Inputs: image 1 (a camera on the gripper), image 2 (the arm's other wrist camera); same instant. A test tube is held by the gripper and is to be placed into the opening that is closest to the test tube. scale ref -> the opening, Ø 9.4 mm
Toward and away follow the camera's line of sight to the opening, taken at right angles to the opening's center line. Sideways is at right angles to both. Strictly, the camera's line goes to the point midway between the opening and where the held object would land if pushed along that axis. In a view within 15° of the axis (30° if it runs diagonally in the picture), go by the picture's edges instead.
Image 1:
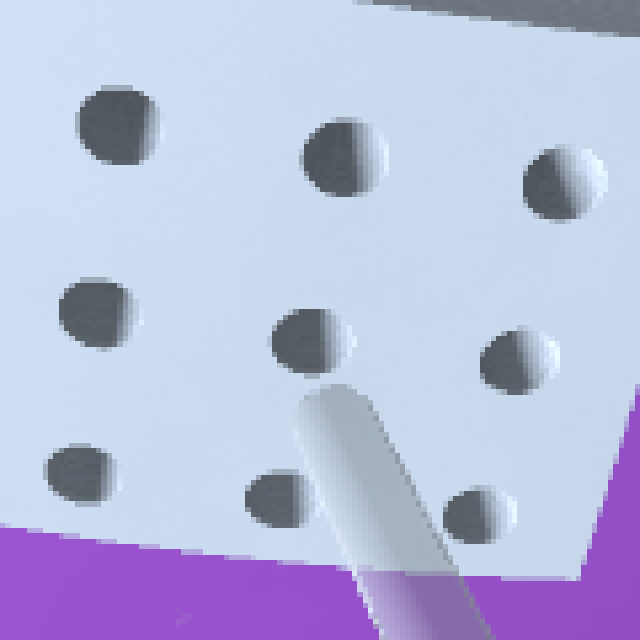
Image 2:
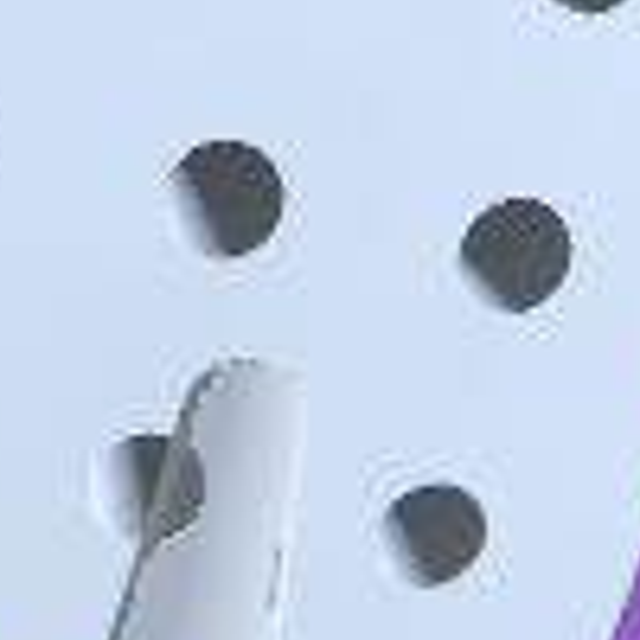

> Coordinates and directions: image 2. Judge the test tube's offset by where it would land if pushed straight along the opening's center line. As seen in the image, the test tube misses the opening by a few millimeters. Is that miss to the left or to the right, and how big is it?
To the left, 4.7 mm

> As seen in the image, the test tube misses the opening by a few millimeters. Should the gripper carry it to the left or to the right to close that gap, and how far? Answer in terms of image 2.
To the right, 4.7 mm

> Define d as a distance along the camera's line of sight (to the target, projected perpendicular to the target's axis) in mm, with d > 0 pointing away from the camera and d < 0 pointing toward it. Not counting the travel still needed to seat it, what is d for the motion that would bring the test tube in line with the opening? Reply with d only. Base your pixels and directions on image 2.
-6.4

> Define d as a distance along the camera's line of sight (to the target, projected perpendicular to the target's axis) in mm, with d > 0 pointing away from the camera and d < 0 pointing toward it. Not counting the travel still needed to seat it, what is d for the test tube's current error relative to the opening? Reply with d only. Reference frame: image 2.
6.4

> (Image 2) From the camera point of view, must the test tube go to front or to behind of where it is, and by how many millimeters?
To front, 6.4 mm

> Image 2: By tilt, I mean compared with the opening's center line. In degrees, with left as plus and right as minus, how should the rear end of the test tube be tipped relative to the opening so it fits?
-11°
